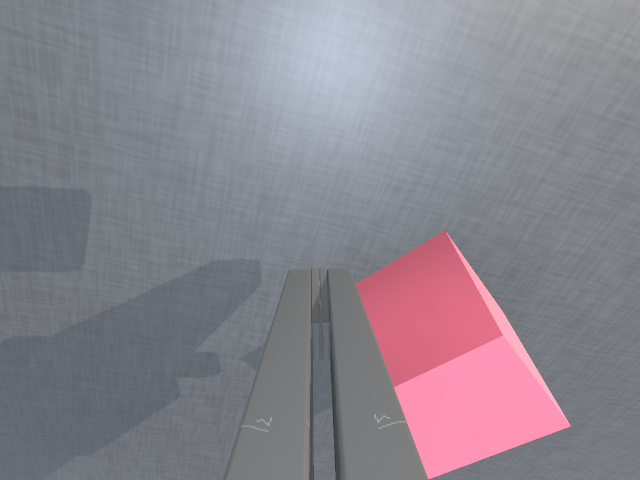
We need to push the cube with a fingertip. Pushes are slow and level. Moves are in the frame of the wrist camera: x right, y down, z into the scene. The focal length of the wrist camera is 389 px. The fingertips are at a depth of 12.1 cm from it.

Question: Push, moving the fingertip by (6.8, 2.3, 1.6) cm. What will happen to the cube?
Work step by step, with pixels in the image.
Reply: The push goes from (319, 283) to (511, 343).
In the image, it goes mostly right.
The center of mass is at (435, 353). Projected to the push's height, it's at (444, 379).
The push's line passes above the center of mass.
Pushing right, above the center of mass, turns it clockwise.
Answer: It slides, and turns clockwise by about 45° (seen from above).

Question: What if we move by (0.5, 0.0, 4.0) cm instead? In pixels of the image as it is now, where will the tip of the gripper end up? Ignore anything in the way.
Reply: (331, 272)

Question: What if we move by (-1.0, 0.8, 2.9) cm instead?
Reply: (294, 296)
